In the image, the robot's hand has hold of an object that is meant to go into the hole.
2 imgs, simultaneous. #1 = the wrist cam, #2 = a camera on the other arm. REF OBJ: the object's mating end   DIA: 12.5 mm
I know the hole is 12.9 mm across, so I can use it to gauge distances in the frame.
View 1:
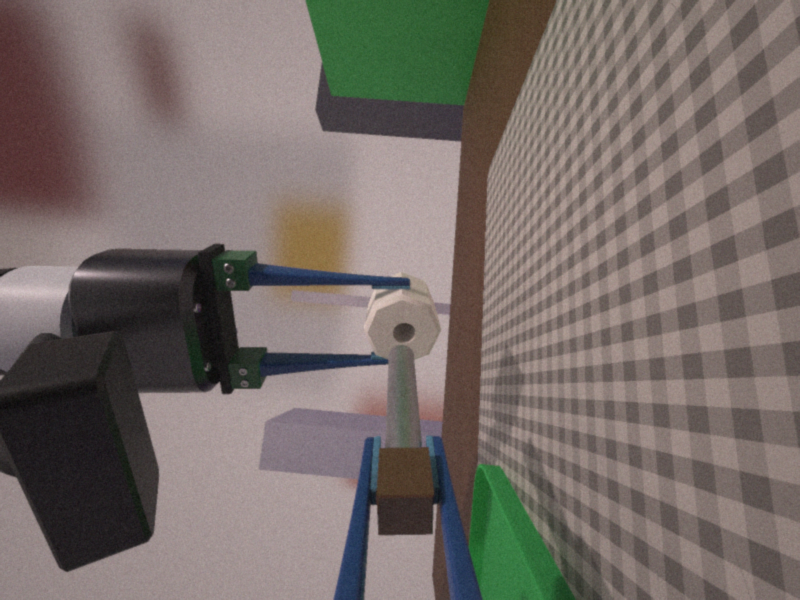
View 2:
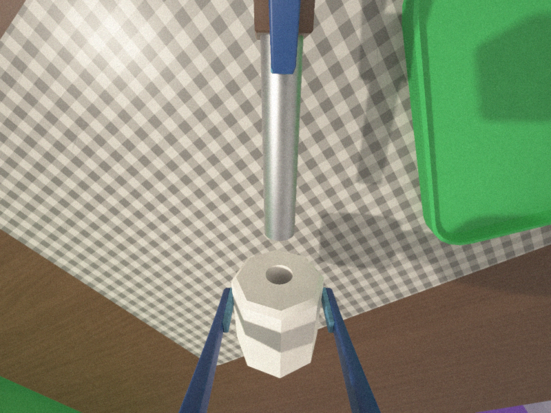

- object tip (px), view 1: (401, 356)
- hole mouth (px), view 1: (404, 333)
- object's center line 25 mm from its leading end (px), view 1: (402, 386)
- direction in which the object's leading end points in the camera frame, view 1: [-0.01, -0.37, 0.93]
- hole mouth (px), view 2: (279, 274)
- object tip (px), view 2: (279, 232)
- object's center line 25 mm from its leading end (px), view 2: (280, 175)
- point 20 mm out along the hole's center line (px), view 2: (279, 239)
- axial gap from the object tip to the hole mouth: 25.1 mm
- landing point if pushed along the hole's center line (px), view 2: (278, 277)
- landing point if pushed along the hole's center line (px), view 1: (400, 332)

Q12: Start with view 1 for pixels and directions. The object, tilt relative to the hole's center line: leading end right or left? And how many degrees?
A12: 0°

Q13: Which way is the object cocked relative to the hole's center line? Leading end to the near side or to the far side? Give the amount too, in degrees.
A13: 0°

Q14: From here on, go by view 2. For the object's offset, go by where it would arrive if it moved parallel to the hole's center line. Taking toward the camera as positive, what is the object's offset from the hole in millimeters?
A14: 2.0 mm

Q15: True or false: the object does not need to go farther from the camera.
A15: False
